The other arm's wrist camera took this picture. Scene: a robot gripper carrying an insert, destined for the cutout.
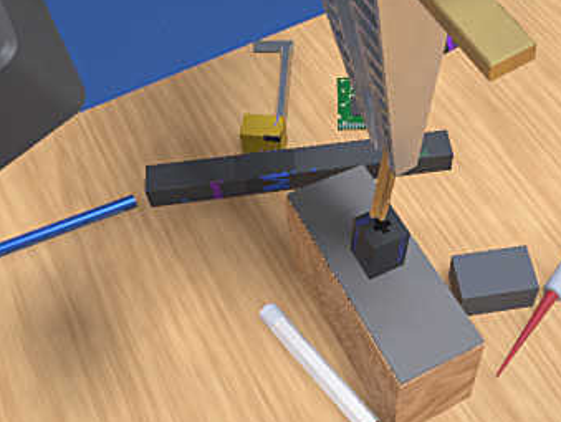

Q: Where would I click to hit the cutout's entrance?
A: (382, 225)
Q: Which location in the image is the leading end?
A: (378, 213)
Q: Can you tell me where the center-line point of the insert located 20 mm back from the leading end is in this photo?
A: (384, 186)
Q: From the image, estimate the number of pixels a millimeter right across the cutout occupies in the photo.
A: 2.4
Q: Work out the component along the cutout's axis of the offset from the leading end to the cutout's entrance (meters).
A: 0.009
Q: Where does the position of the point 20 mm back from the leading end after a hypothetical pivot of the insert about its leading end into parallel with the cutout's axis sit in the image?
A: (382, 184)
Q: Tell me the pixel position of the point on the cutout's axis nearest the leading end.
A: (383, 213)
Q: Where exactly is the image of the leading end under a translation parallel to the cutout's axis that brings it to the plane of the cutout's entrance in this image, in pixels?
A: (376, 225)
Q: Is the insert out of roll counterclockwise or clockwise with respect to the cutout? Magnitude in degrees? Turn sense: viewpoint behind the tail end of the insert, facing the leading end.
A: Hard to tell from this view: somewhere between 5.0° clockwise and 24.0° counterclockwise. I'd look again from closer, or from another side.
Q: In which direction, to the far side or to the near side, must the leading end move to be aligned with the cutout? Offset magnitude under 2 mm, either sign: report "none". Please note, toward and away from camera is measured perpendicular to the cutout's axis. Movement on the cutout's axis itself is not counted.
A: none
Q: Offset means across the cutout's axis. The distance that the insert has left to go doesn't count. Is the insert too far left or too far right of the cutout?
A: left
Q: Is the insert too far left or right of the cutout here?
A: left
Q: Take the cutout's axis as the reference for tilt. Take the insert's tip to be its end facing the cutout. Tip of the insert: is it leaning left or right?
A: Left.
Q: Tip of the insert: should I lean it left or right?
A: Right.
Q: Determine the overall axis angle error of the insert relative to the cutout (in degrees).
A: 4.1
